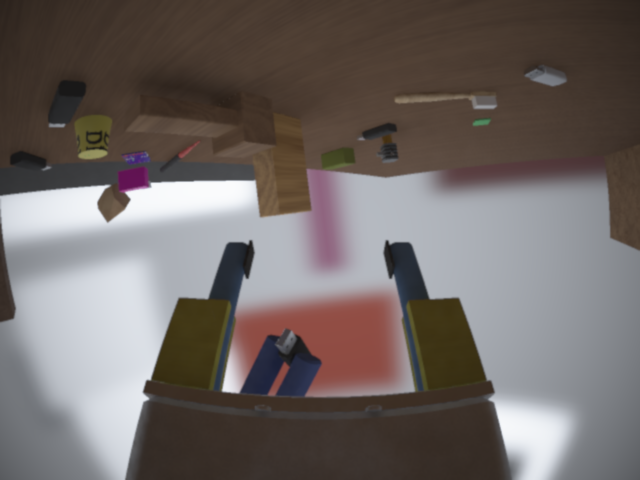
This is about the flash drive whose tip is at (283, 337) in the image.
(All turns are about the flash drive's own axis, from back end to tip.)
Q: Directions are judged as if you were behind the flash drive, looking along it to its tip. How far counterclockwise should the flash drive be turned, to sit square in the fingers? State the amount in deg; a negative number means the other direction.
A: 9
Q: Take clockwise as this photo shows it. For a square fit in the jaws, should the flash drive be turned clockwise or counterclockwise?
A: clockwise
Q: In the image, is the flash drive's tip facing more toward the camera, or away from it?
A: toward
